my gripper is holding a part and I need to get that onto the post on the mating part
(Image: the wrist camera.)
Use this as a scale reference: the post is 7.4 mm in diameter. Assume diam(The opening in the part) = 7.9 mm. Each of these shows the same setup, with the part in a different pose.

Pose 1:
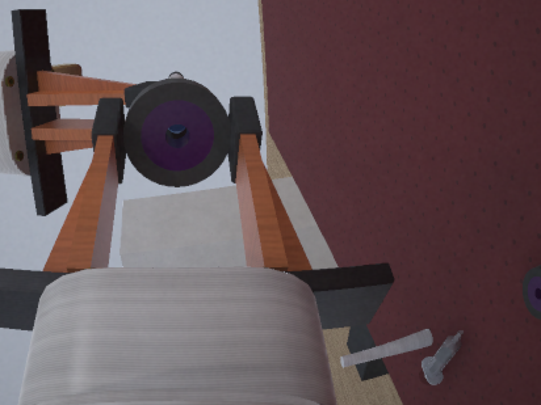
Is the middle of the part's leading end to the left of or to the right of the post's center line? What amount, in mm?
0.1 mm left
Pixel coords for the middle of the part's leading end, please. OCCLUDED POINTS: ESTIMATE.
(175, 127)
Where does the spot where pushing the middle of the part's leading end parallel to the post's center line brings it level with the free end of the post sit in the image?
(175, 122)

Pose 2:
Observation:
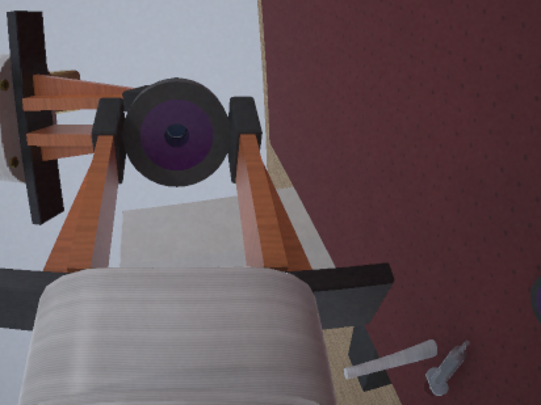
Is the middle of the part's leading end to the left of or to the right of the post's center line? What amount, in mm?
0.0 mm
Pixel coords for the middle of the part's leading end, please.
(176, 127)
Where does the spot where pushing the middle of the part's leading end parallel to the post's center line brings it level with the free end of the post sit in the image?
(176, 127)

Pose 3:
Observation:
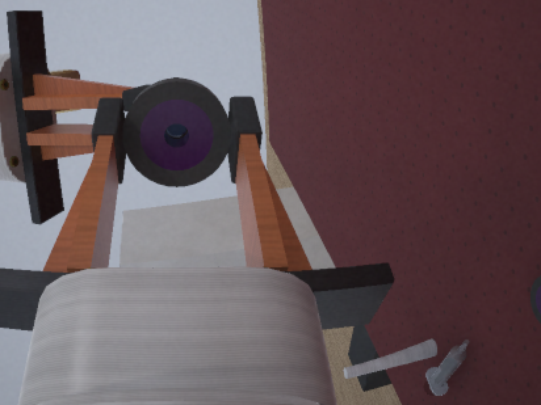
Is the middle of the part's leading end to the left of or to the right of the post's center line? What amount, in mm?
0.1 mm right
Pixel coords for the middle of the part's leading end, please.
(176, 127)
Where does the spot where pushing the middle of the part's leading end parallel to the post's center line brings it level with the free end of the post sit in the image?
(176, 127)

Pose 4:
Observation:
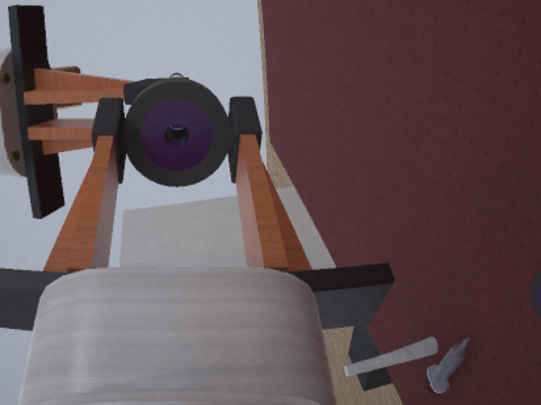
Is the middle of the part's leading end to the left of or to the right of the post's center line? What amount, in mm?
0.3 mm left
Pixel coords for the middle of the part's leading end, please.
(176, 127)
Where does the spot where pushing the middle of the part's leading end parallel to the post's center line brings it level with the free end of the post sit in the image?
(176, 127)

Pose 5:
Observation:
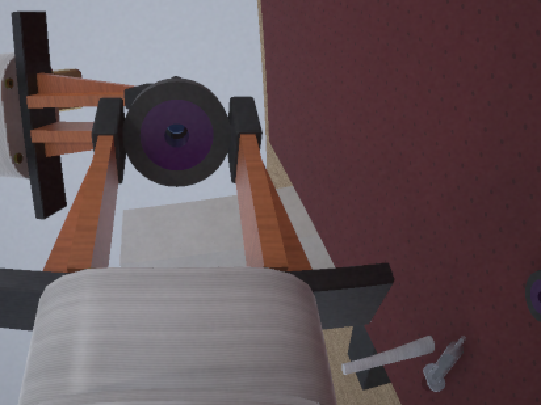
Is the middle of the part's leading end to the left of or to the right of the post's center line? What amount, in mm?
0.1 mm right
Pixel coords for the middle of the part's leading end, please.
(176, 127)
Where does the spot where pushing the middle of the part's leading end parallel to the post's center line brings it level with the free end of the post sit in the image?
(176, 124)

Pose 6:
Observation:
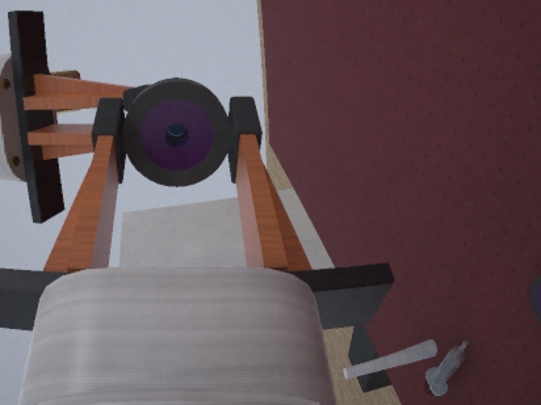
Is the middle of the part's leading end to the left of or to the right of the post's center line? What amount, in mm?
0.0 mm
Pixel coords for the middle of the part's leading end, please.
(176, 127)
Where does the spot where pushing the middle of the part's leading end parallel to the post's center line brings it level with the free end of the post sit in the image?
(176, 126)

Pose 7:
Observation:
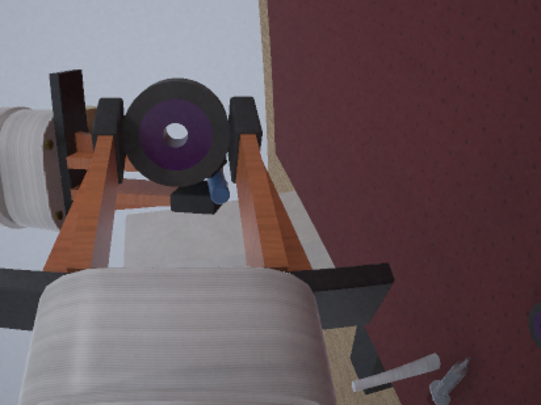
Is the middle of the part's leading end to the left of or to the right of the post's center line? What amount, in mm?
10.9 mm left
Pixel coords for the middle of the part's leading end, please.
(177, 128)
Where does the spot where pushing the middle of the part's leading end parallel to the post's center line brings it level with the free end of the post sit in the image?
(177, 123)

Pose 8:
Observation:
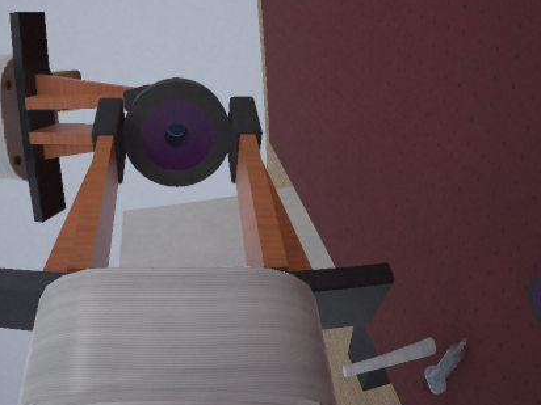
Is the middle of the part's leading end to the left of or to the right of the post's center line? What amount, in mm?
0.0 mm
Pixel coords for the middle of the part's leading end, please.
(176, 127)
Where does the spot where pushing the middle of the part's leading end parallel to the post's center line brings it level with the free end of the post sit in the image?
(176, 125)
